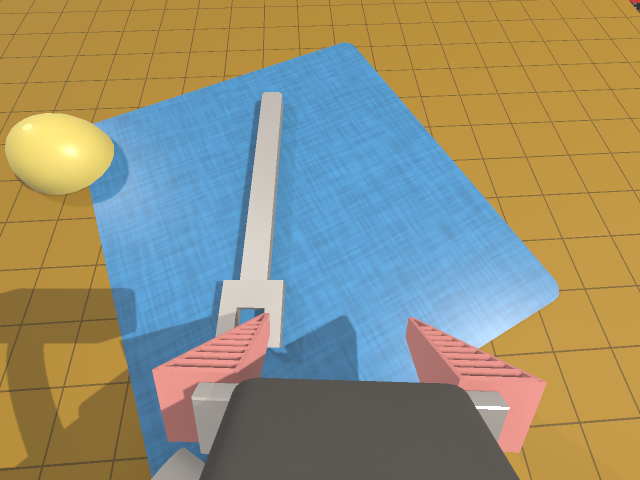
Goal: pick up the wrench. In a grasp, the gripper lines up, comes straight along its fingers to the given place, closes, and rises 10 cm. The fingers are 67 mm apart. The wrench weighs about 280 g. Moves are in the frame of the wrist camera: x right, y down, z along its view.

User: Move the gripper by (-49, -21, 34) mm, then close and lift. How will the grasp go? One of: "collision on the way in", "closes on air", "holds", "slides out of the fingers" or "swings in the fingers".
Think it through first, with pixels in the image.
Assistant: Open fingertips: (202, 271) and (309, 275)
Their height above the table: 8 mm
Way in: clear.
The fingers overlap it by 6 mm from their tips.
Width at the pads: 35 mm
Once gripped, the pads press on it head-on.
Weight: about 280 g
Center of mass: (262, 208)
The pads can hold that.
Answer: holds

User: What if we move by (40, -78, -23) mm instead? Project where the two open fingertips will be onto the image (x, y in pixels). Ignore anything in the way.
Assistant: (358, 146) and (526, 151)

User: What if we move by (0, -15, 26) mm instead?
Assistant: (278, 283) and (391, 286)
